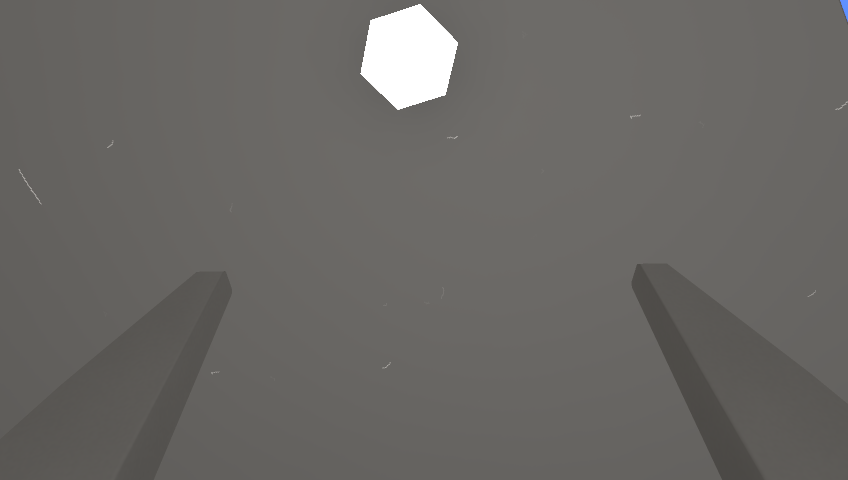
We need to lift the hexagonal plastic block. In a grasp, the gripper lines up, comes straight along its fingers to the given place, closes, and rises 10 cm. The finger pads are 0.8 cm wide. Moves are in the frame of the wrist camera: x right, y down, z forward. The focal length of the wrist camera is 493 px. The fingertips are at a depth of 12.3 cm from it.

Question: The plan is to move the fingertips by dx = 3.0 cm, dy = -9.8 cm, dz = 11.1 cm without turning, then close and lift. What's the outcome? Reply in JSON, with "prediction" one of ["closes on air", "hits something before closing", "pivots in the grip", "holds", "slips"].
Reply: {"prediction": "hits something before closing"}

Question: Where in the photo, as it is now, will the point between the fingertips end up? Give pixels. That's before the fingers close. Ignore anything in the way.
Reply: [489, 54]

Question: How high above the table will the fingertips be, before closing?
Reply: 2.1 cm

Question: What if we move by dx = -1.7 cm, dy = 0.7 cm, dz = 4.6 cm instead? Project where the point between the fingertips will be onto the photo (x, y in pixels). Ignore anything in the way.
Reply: [379, 288]

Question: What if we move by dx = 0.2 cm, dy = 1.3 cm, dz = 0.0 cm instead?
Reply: [439, 327]
